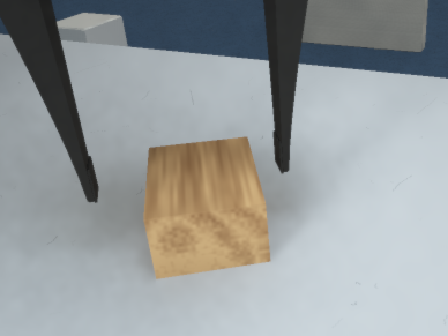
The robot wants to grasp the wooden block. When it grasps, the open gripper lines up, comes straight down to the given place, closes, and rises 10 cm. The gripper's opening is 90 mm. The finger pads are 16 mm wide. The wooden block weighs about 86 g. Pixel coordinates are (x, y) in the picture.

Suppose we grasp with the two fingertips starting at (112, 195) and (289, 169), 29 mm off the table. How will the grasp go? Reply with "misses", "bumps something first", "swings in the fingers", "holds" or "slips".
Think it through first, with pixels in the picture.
Way in: clear.
The fingers overlap it by 5 mm from their tips.
Width at the pads: 55 mm
Once gripped, the pads press on it head-on.
Weight: about 86 g
Center of mass: (206, 201), 2 mm horizontally from the middle of where it's gripped
The pads can hold that.
Answer: holds
